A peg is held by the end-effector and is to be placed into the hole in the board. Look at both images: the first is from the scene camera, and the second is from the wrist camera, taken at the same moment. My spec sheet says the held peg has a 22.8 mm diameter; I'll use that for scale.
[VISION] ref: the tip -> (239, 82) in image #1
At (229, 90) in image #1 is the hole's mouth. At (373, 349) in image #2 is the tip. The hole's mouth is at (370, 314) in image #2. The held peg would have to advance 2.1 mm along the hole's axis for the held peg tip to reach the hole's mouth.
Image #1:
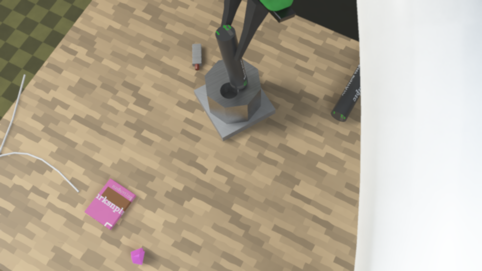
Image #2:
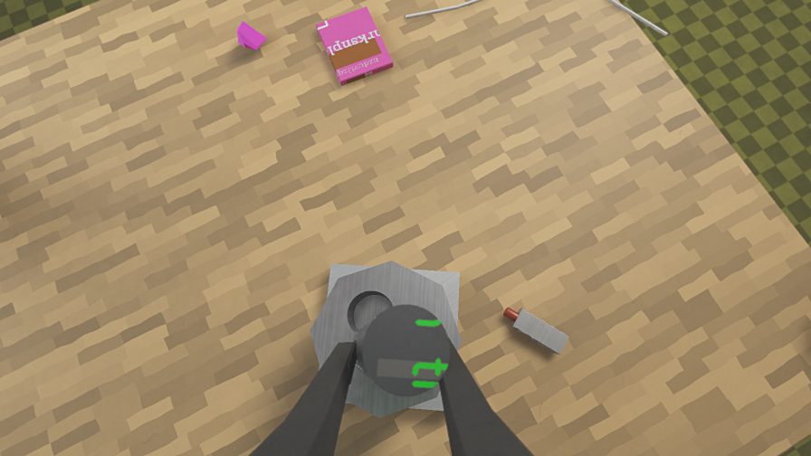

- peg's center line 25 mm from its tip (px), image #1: (235, 70)
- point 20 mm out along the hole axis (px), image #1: (228, 83)
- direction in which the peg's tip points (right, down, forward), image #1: [0.16, 0.48, 0.86]
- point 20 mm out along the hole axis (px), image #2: (366, 312)
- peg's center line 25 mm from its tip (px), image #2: (379, 349)
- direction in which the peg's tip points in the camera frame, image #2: [-0.16, 0.28, 0.95]
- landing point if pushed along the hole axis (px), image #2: (374, 349)
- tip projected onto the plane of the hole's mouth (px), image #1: (239, 82)
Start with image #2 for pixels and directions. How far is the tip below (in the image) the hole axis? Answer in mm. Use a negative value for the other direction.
16
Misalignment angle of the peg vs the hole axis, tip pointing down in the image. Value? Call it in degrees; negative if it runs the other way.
2.6
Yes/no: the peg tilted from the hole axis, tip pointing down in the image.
yes
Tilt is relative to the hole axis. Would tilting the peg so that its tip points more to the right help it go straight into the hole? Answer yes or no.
yes
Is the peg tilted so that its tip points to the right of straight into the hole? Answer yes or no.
no
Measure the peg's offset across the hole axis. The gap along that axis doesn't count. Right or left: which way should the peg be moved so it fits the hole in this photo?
left
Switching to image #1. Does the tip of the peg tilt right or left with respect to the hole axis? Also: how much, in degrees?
6.9 degrees right
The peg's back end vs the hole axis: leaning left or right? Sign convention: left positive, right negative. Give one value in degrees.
6.9
